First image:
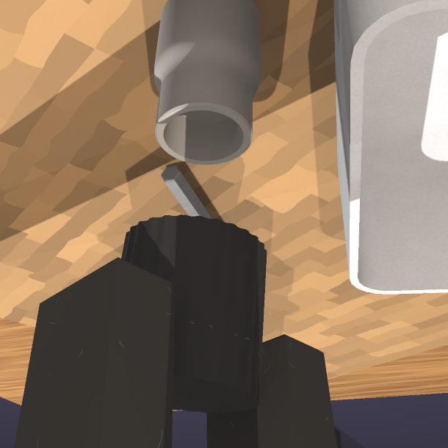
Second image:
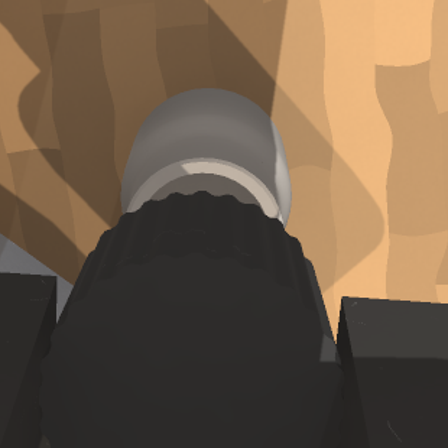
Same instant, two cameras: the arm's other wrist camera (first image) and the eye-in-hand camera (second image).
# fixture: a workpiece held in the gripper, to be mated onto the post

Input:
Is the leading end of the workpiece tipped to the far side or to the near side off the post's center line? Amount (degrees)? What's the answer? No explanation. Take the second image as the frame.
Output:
4.7° to the far side
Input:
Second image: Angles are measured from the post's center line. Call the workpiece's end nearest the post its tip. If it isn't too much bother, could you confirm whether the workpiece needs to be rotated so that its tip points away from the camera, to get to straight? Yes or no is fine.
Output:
No
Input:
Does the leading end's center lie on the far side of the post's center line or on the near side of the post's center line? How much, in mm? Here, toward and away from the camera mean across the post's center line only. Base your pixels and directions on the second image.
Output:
0.4 mm to the near side
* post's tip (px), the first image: [203, 137]
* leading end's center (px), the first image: [195, 248]
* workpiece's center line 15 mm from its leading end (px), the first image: [186, 319]
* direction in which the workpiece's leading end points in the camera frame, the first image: [0.11, -0.84, 0.54]
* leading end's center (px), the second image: [198, 311]
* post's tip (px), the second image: [203, 236]
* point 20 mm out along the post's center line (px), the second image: [200, 286]
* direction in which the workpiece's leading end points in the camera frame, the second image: [0.03, -0.22, 0.97]
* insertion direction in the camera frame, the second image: [0.03, -0.30, 0.95]
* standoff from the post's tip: 29.5 mm
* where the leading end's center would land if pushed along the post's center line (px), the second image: [203, 234]
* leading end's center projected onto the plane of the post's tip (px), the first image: [202, 137]
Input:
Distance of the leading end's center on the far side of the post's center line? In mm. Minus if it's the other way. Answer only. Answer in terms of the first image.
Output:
0.3
